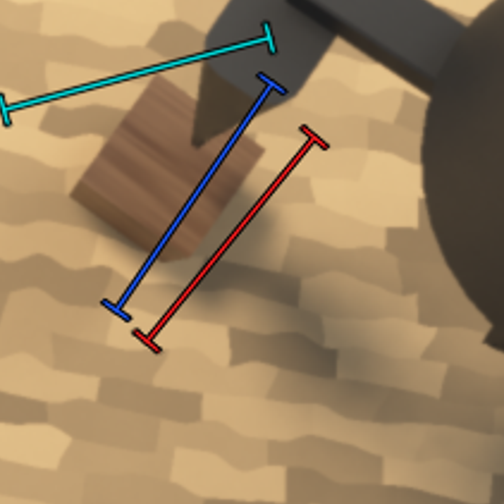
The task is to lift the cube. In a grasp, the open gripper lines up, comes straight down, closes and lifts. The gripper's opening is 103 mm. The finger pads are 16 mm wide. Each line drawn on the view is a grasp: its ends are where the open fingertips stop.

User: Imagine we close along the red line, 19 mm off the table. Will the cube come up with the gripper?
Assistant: No.
